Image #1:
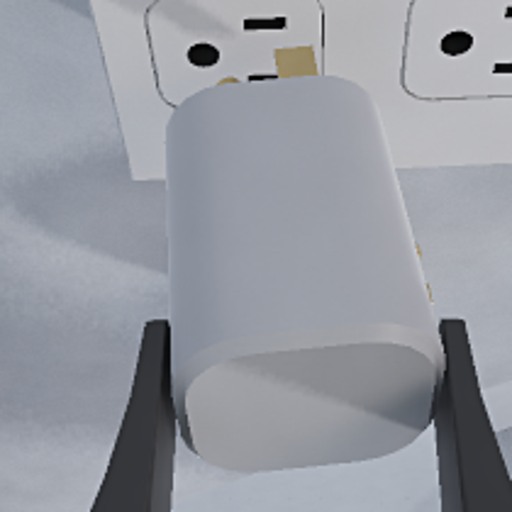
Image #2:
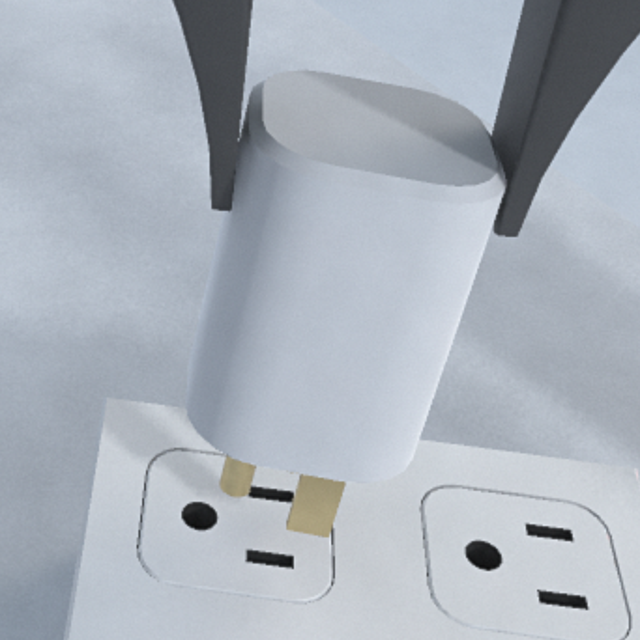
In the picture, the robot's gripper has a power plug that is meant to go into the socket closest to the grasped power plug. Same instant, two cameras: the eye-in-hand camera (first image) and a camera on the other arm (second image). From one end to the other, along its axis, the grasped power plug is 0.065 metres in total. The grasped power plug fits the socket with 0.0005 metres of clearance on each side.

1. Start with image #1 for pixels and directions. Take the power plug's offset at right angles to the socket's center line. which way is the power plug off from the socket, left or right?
right
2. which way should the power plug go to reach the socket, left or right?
left
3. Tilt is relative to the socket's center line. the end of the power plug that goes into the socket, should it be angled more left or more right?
right
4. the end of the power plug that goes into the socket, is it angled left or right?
left
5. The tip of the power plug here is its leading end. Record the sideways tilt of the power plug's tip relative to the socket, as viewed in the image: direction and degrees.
Left, 3.7°
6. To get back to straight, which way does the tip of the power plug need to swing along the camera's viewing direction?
Toward the camera
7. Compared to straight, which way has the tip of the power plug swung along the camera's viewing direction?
Away from the camera
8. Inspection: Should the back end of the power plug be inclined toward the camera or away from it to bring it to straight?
The back end should be inclined 6.1° away from the camera.
